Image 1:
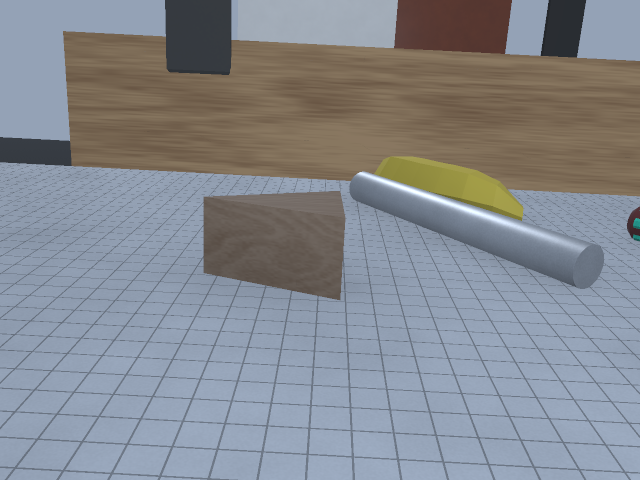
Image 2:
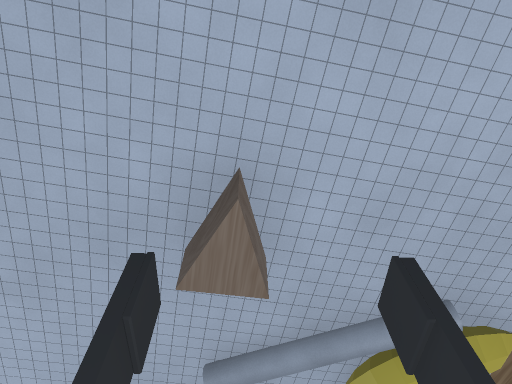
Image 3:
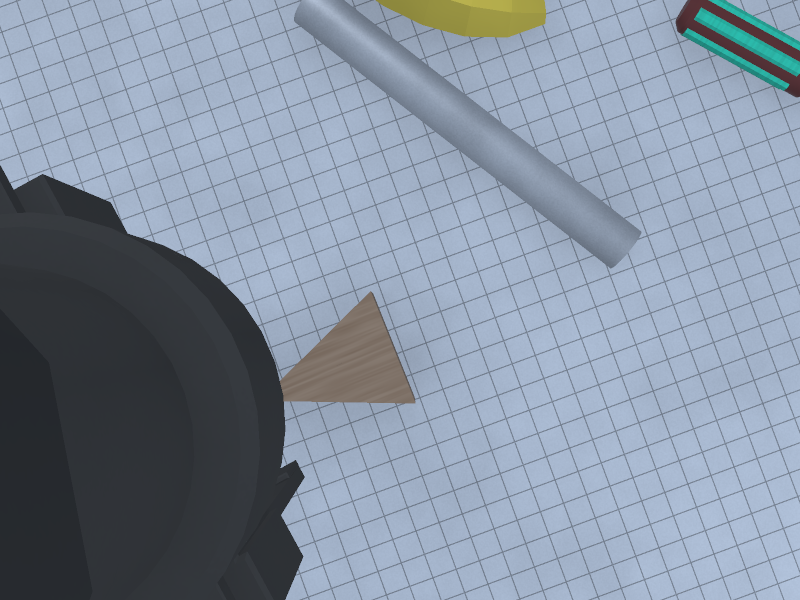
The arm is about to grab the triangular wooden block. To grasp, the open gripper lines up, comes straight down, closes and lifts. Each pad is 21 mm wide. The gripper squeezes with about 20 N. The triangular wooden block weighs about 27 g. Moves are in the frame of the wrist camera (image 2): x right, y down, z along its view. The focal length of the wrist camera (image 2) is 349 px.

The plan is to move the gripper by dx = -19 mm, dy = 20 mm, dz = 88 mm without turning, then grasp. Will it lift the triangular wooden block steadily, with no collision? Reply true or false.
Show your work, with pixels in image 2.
Open fingertips: (168, 275) and (293, 276)
Their height above the table: 15 mm
Way in: clear.
The fingers overlap it by 18 mm from their tips.
Width at the pads: 47 mm
Once gripped, the pads press on it head-on.
Weight: about 27 g
Center of mass: (228, 245), 18 mm horizontally from the middle of where it's gripped
The pads can hold that.
Answer: true

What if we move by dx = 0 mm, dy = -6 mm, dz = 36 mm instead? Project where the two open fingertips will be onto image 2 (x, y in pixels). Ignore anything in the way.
(182, 241) and (352, 244)

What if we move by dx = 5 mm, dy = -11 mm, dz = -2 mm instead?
(171, 243) and (401, 247)

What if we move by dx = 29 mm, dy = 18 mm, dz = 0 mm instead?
(252, 336) and (475, 338)

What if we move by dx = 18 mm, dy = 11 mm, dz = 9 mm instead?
(219, 304) and (425, 306)
